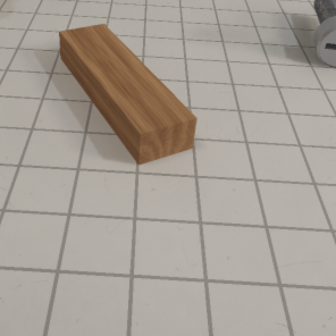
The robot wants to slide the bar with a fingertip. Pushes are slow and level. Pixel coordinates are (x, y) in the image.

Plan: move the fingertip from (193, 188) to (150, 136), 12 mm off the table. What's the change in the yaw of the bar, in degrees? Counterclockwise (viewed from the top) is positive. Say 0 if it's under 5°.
0
